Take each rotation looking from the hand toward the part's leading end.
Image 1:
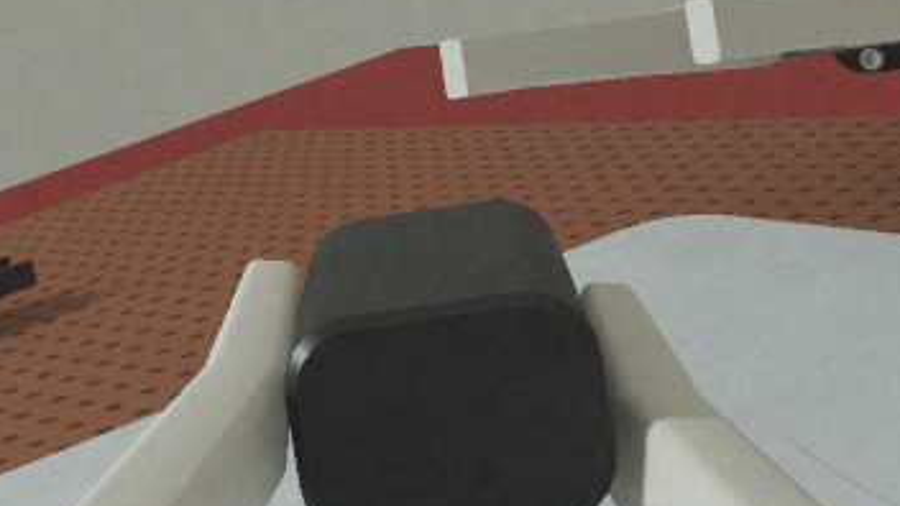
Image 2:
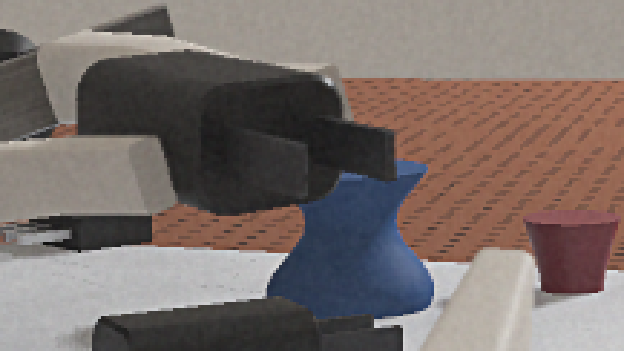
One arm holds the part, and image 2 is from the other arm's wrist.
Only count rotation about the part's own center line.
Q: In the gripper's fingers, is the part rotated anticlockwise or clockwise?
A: anticlockwise
